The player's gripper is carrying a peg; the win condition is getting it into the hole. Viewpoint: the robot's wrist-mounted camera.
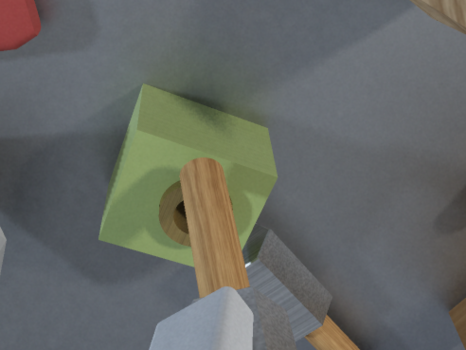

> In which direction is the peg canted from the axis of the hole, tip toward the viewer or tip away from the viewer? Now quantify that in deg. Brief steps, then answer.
If it were straight, the peg would be seen about 29° from end-on
It's seen about 42° from end-on
Its back end leans 42 - 29 = 13° away from the viewer, so its tip points toward the viewer
Answer: toward, 13 degrees
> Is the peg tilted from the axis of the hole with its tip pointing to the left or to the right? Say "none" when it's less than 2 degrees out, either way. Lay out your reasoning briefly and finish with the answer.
Tip at (201, 174)
30 mm back along its center line: (218, 260)
If it were straight, that would be at (203, 240)
The difference has a component of 14.9 px to the right
At about 4.42 px/mm, that's 14.9 / 4.42 = 3.4 mm
Its back end leans asin(3.4 / 30) = 7° that way, so its tip points to the left
Answer: left
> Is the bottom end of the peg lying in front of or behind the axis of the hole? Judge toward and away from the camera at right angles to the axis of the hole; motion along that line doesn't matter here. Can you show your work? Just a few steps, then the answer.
Tip at (201, 174), hole at (196, 216)
Gap along the axis ≈ 3.7 mm
Pushed straight in, it lands at (201, 167)
Its miss has a component of 48.7 px toward the viewer
Scale that way ≈ 3.24 px/mm
Offset = 48.7 / 3.24 = 15.0 mm
Answer: in front
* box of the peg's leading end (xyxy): [179, 157, 223, 191]
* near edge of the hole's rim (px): (195, 197)
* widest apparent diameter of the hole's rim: 45 px
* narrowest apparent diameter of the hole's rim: 38 px
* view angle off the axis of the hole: 32 degrees
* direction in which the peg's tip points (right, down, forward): [-0.19, -0.74, 0.64]
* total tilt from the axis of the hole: 14 degrees
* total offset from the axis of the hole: 15.1 mm
